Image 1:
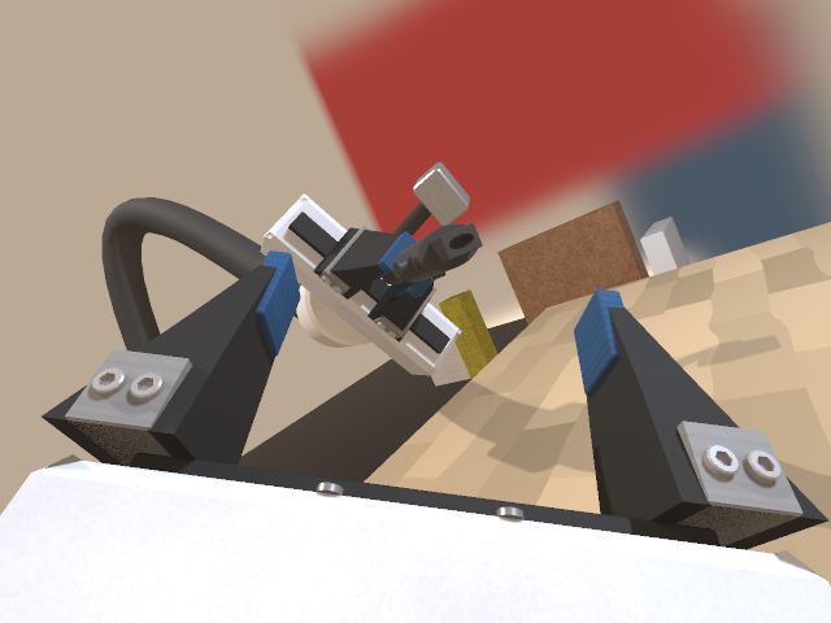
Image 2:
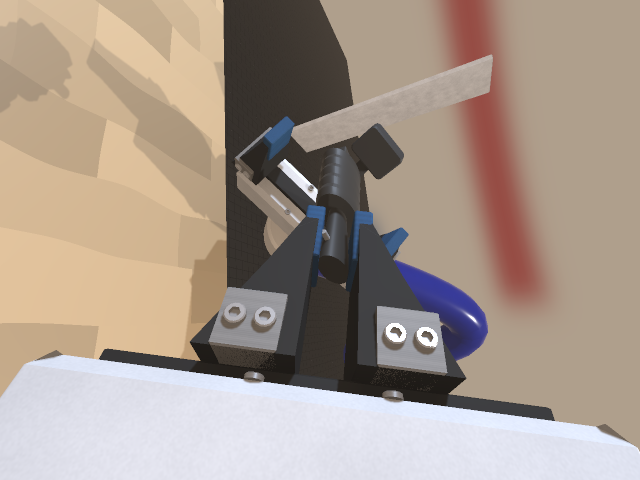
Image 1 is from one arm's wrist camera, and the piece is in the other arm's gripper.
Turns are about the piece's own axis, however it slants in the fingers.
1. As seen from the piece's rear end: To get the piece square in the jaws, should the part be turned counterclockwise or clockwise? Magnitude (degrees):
clockwise, 27°

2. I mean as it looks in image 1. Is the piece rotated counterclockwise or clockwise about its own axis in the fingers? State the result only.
clockwise

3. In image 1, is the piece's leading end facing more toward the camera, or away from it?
toward

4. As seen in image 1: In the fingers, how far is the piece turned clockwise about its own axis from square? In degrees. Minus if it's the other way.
27

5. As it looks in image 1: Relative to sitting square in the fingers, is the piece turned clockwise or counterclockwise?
clockwise
